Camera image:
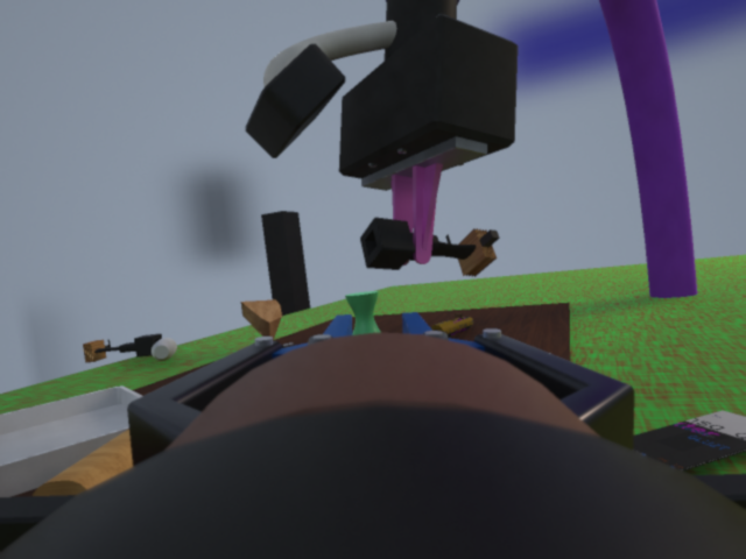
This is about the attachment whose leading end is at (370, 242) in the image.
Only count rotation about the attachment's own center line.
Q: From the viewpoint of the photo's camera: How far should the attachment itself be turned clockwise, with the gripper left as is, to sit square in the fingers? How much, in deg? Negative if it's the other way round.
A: 29
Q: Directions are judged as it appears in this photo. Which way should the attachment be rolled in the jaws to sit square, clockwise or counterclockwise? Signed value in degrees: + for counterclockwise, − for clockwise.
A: -29
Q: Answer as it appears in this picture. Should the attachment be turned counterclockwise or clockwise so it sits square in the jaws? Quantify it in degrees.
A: Clockwise, 29°
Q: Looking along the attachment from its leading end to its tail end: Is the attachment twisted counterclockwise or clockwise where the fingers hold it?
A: Counterclockwise
